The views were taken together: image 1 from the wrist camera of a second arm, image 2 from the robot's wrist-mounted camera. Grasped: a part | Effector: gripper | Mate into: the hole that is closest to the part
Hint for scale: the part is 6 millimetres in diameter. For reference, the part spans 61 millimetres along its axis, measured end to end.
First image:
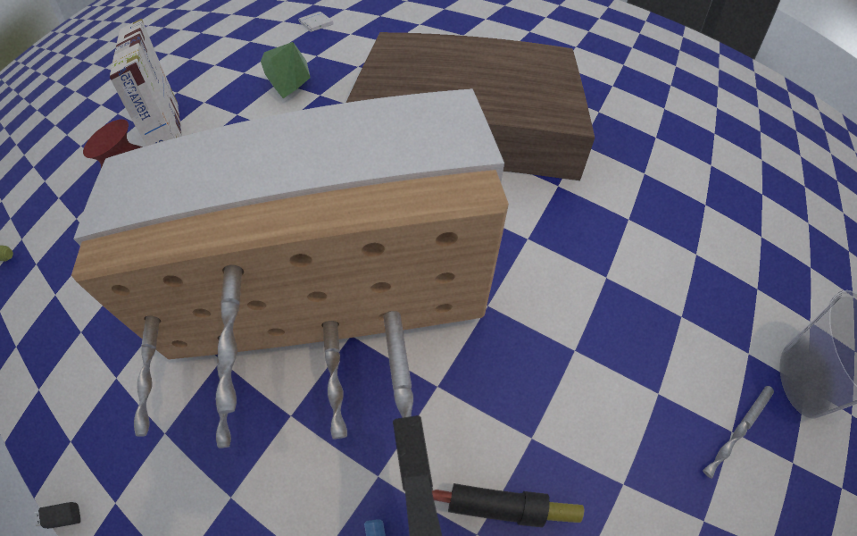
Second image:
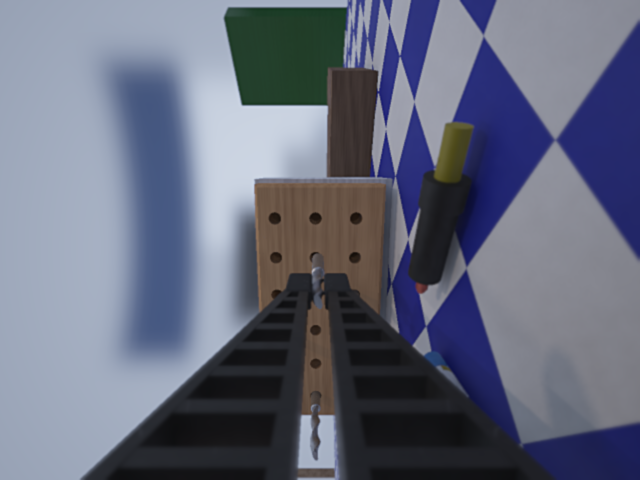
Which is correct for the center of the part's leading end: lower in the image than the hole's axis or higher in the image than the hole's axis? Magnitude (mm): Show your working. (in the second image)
Leading end at [318, 258], hole at [315, 257]
Gap along the axis ≈ 10.3 mm
Pushed straight in, it lands at [318, 253]
Its miss has a component of 4.2 px up in the image
Scale that way ≈ 1.66 px/mm
Offset = 4.2 / 1.66 = 2.5 mm
Answer: 2.5 mm higher
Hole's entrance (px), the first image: [380, 287]
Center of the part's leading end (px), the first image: [391, 313]
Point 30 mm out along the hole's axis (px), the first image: [391, 366]
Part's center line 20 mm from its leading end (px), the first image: [399, 367]
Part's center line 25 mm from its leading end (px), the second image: [318, 271]
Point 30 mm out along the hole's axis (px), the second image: [315, 273]
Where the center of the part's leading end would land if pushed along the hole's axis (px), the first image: [388, 288]
